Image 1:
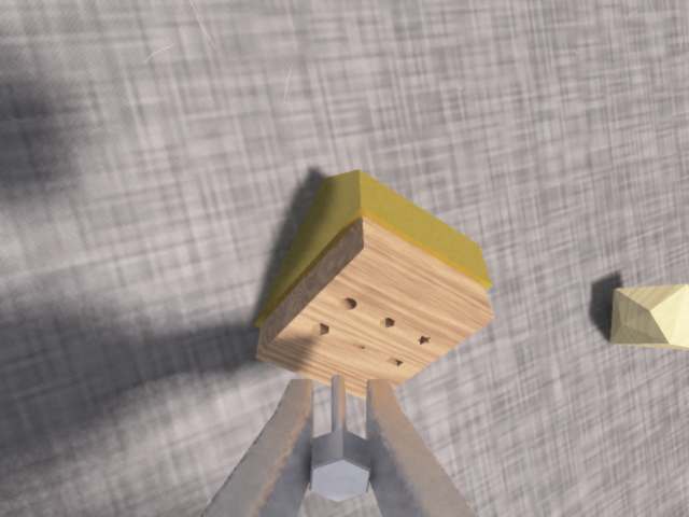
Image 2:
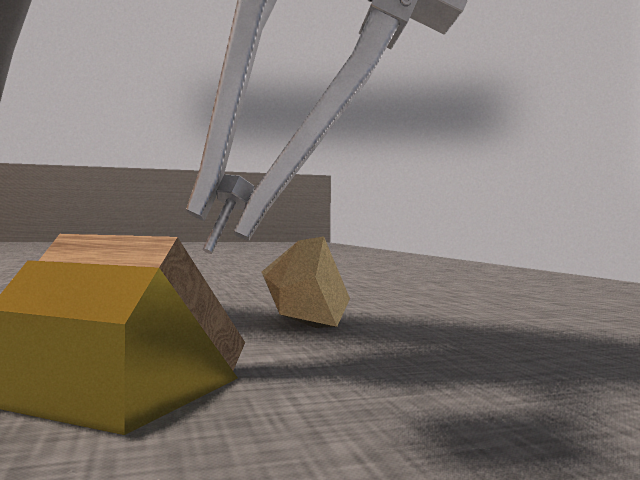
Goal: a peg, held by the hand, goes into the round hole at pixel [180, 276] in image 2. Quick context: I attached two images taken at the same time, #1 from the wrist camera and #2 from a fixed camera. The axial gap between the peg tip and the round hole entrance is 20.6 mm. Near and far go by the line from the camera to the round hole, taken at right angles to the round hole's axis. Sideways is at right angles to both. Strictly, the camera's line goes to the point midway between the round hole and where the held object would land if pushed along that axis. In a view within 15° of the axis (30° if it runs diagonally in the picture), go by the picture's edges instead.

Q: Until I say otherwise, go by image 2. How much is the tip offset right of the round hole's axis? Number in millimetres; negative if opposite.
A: 4.1
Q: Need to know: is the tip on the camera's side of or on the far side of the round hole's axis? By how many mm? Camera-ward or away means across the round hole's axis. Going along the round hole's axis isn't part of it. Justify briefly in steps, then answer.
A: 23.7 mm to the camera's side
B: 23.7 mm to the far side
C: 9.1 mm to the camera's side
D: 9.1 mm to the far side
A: Image 2: tip at x=207, y=251, round hole at x=180, y=276
Image 1: tip at x=337, y=379, round hole at x=347, y=304
Let g be the gap along the axis, d the offset away from image 2's camera, and s the offset to the right in image 2
s ≈ 4.1 mm
In image 2 it looks 13.5 mm out along the axis: 0.87 g - 0.49 d + 0.01 s = 13.5
In image 1 it looks 21.7 mm out along the axis: 0.75 g + 0.66 d + 0.07 s = 21.7
Solving: g = 20.6 mm, d = 9.1 mm
So: D
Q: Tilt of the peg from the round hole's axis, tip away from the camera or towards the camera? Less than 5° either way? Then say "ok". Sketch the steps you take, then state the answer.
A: Tip at x=207, y=251
30 mm back along its center line: x=236, y=189
If it were straight, that would be at x=235, y=199
The difference has a component of 11.2 px towards the camera
At about 1.49 px/mm, that's 11.2 / 1.49 = 7.5 mm
Its rear end leans asin(7.5 / 30) = 14° that way, so its tip points away from the camera
So: away
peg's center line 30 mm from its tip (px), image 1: x=339, y=470
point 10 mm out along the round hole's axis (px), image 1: x=348, y=329
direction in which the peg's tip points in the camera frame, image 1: [-0.03, -0.47, 0.88]
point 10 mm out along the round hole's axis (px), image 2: x=192, y=255
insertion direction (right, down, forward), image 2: [-0.28, 0.73, -0.63]
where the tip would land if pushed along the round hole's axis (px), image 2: x=185, y=292
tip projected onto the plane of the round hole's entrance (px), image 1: x=338, y=324
